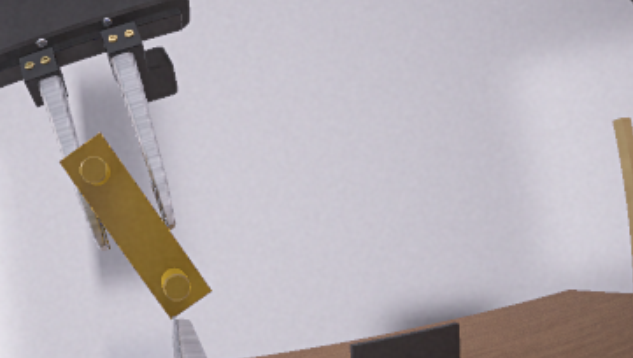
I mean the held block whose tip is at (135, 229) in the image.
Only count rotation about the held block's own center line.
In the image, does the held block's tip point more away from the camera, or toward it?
Toward

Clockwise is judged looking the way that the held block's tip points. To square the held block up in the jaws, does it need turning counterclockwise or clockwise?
Counterclockwise

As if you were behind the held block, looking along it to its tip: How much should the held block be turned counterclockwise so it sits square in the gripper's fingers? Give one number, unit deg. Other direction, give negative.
+18

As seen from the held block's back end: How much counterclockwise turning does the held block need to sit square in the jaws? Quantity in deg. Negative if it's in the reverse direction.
+18

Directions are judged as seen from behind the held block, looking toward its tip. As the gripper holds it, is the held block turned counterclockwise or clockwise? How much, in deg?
Clockwise, 18 degrees
